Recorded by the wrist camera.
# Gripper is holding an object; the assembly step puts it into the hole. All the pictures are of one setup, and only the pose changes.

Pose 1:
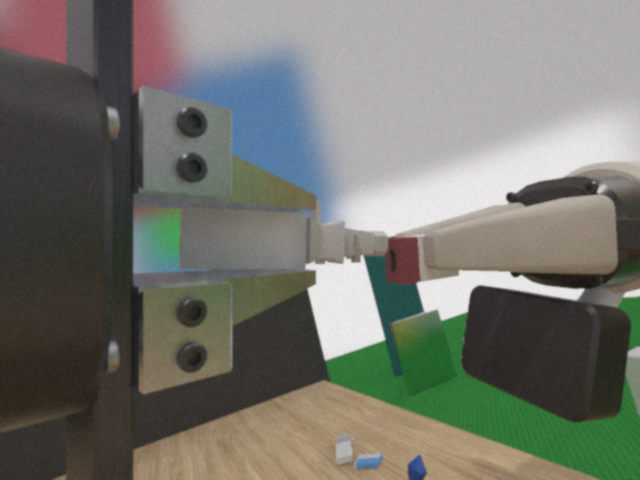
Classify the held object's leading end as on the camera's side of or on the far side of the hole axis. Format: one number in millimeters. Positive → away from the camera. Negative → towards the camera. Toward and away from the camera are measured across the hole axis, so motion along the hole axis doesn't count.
-8.1
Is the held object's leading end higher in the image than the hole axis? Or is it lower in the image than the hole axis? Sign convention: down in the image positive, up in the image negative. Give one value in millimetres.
-5.7
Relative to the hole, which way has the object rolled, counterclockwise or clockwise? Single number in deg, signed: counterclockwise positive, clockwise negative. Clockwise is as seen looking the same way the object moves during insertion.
0.0
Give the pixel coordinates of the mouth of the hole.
(393, 260)

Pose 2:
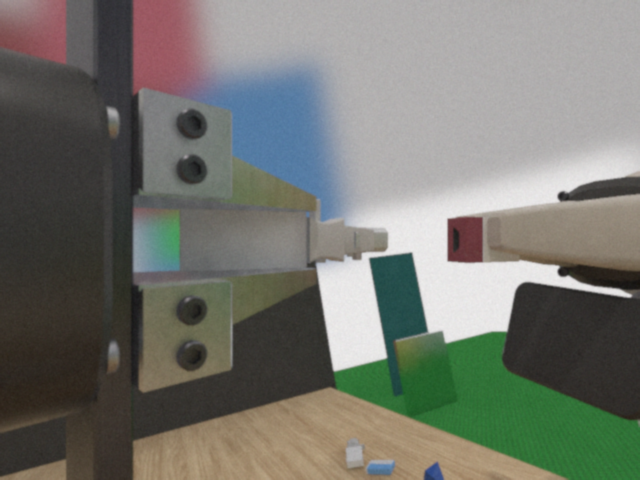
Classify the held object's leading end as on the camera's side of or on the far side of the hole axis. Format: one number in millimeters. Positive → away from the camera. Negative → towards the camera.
0.0
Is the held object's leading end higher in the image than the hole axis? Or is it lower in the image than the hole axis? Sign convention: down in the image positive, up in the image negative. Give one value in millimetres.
0.0
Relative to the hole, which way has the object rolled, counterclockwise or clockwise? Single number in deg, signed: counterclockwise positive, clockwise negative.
0.0
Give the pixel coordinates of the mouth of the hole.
(455, 239)

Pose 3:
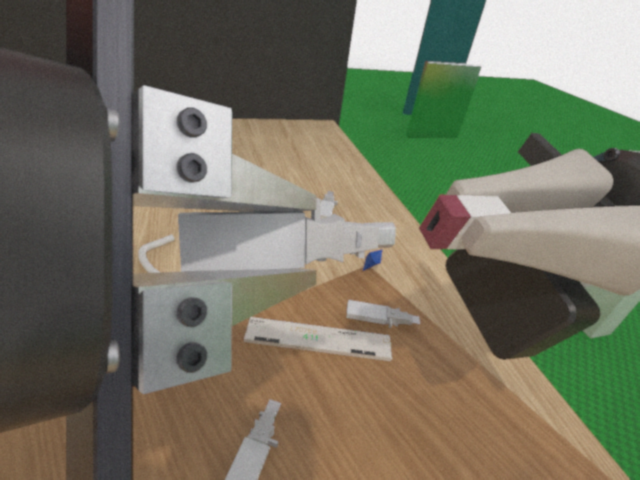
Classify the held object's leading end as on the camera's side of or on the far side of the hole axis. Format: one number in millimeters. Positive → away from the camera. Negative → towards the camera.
-2.9
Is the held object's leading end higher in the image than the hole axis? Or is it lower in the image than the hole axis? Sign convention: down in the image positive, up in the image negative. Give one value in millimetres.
3.9
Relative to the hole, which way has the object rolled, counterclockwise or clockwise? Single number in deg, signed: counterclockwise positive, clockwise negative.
36.2
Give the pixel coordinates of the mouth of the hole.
(433, 222)

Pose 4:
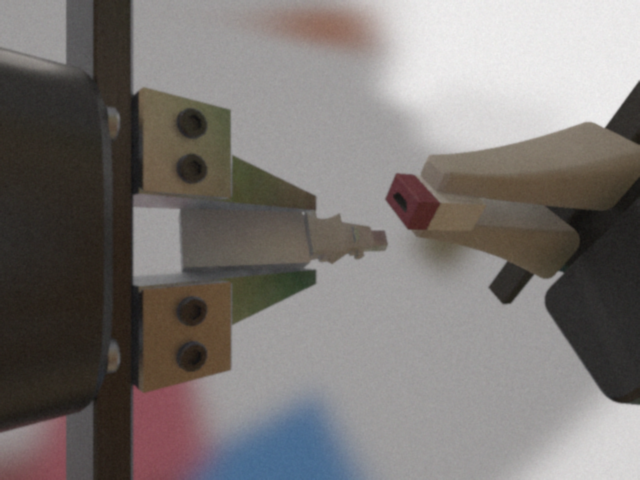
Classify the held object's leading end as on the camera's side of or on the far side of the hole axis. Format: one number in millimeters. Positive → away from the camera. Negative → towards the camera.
7.3
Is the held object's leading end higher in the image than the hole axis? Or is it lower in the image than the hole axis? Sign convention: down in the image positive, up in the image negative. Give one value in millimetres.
11.2
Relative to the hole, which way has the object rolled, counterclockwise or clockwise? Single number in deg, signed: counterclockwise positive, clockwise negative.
-29.6
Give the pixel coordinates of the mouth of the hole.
(400, 200)

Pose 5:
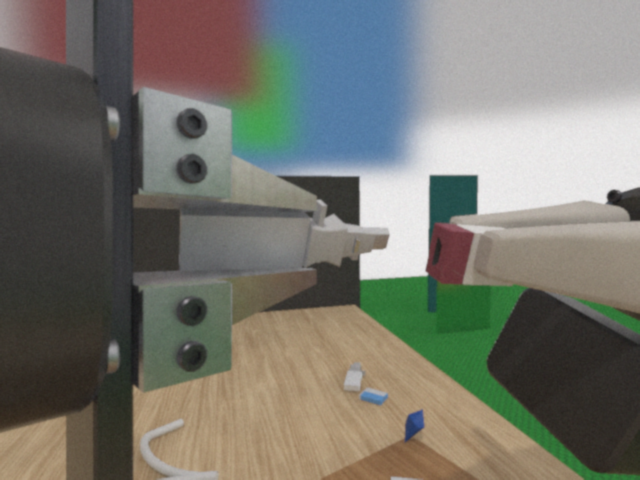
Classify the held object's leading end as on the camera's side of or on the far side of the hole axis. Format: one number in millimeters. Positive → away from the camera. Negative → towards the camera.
11.2
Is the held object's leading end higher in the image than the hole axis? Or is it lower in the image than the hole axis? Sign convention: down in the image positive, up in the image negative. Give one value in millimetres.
-2.8
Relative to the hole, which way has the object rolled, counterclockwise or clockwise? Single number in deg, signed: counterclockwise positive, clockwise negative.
-8.5
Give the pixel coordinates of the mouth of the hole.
(437, 252)

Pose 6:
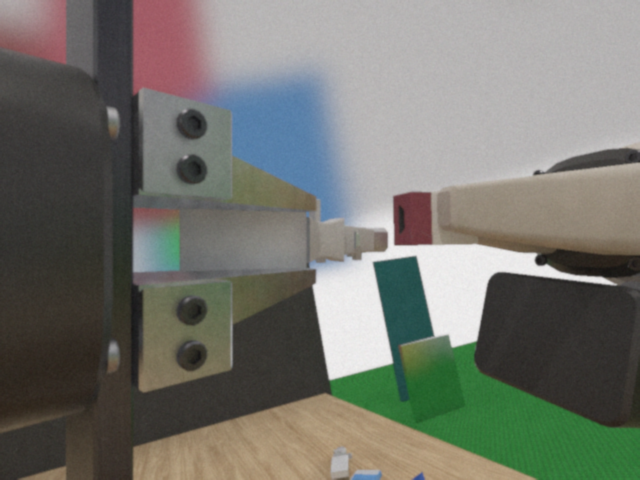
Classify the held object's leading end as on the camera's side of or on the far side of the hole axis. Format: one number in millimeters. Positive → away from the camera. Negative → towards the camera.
6.8
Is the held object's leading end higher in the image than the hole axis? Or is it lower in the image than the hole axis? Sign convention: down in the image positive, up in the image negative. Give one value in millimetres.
5.9
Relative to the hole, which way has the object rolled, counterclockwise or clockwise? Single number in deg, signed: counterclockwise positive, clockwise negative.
-1.1
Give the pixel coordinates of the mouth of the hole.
(401, 219)

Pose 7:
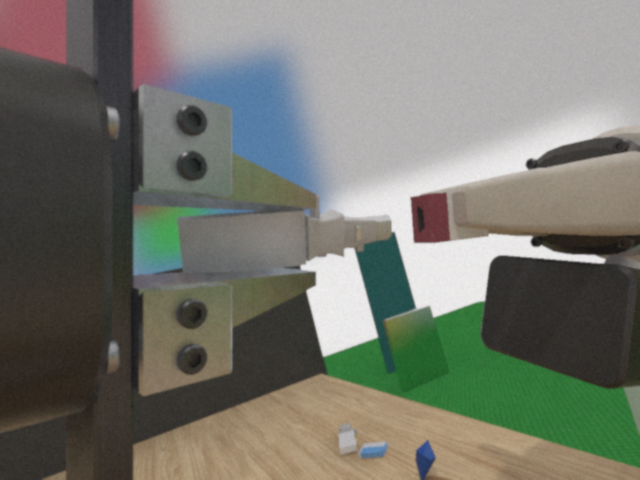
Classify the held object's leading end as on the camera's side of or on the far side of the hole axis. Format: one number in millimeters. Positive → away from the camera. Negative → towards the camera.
0.1
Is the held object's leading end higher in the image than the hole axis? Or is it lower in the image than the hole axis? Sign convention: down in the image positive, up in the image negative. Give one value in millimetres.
1.6
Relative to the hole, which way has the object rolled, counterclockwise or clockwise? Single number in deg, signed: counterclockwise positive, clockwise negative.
-11.9
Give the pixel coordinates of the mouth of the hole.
(420, 219)
